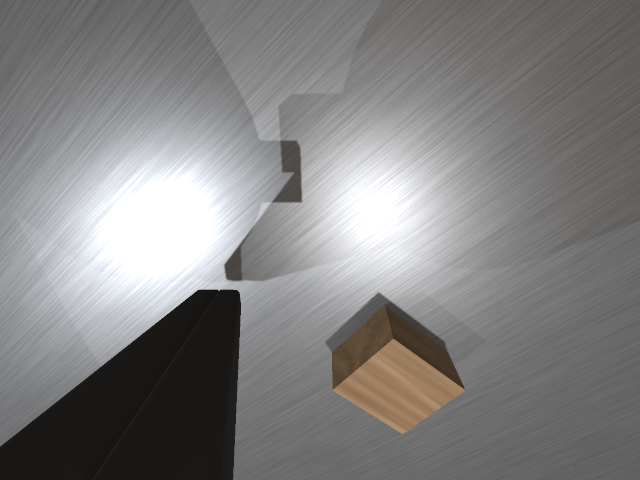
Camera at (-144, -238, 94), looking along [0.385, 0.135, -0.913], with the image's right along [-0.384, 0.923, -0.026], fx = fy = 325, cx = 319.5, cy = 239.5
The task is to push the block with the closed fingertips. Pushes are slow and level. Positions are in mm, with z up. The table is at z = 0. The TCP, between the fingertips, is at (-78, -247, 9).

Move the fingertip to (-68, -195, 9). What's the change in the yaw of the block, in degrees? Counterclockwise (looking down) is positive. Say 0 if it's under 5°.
14

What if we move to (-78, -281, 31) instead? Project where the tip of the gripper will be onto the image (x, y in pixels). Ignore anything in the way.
(56, 301)

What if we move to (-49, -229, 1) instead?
(253, 361)

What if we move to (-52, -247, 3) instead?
(206, 342)
